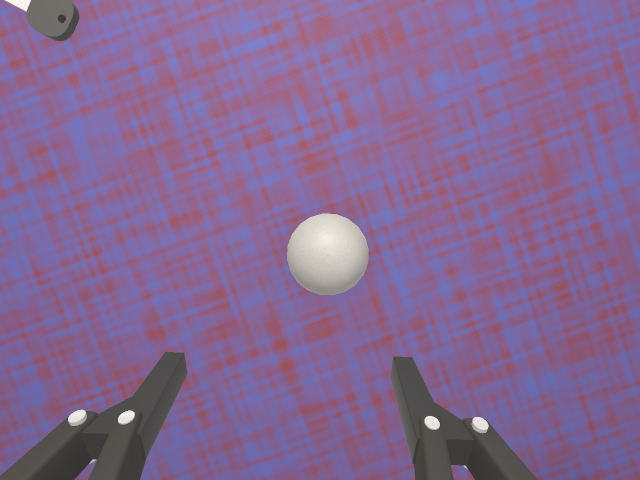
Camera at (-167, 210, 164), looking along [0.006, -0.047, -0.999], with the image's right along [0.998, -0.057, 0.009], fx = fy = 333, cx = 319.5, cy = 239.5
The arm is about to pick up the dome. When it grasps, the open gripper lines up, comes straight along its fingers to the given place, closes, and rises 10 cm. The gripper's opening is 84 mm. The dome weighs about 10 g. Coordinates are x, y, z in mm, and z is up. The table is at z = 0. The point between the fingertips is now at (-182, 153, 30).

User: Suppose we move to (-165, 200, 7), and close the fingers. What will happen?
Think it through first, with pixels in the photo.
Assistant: Open fingertips: (234, 242) and (412, 247)
Their height above the table: 7 mm
Way in: clear.
The fingers overlap it by 15 mm from their tips.
Width at the pads: 37 mm
Once gripped, the pads press on it about 15° from head-on.
Weight: about 10 g
Center of mass: (328, 255)
The pads can hold that.
Answer: It's held firmly, and lifts cleanly.
